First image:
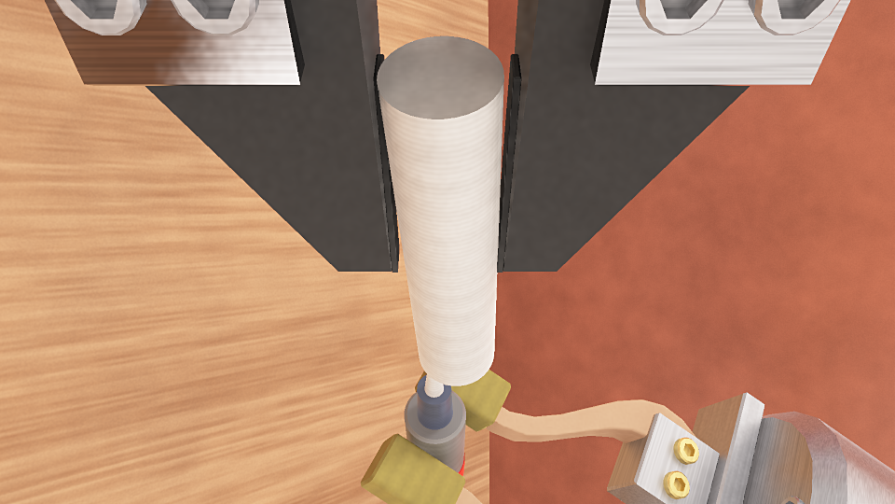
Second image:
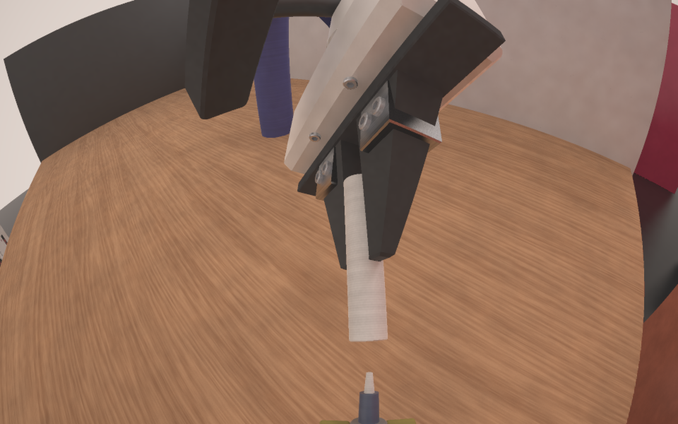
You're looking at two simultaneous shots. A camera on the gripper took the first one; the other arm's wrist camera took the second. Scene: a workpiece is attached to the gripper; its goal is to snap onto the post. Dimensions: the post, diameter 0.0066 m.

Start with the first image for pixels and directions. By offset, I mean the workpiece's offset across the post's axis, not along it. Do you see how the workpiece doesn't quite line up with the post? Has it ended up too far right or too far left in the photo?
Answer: It's ended up too far right.
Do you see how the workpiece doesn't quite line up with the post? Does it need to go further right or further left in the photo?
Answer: It needs to go further left.
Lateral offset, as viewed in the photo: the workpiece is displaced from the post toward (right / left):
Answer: Right
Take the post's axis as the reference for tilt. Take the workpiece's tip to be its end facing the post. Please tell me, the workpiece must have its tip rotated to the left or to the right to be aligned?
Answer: To the left.
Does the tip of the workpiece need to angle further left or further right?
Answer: Further left
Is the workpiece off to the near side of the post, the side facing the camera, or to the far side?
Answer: near
